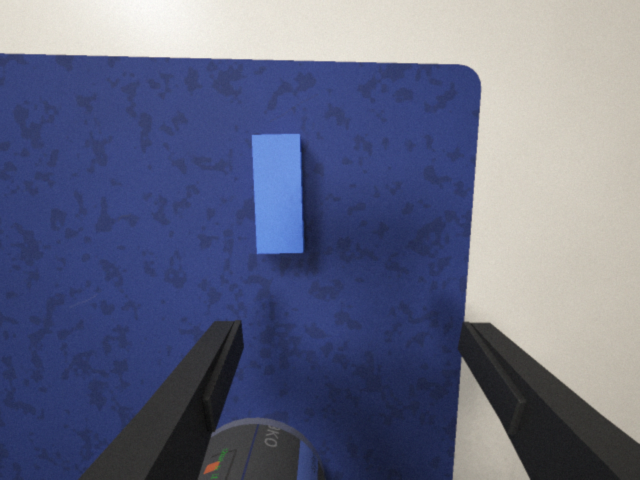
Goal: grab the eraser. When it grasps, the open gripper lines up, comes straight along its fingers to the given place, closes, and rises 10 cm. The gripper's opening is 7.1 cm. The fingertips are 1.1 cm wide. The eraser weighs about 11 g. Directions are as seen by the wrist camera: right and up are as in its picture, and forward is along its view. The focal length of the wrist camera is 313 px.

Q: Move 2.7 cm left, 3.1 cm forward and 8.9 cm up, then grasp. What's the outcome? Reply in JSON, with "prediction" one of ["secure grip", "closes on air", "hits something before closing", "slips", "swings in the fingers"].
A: {"prediction": "closes on air"}
